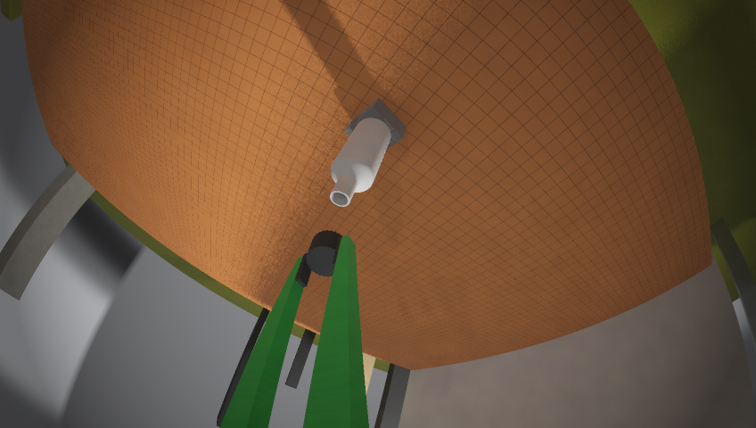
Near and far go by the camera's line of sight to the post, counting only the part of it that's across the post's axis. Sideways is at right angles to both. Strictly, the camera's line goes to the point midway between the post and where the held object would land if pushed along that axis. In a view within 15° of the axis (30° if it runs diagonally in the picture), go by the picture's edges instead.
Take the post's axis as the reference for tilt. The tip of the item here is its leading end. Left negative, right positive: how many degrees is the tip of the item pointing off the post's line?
-4.5°

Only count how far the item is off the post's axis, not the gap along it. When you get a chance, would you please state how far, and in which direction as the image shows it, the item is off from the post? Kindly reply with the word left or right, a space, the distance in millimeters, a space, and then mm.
right 6.1 mm

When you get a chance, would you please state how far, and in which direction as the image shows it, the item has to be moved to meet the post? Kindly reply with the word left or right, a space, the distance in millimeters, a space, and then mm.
left 6.1 mm

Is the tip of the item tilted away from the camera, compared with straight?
Yes

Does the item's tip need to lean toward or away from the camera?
It needs to lean toward the camera.

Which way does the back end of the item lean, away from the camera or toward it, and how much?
Toward the camera, 20.3 degrees.
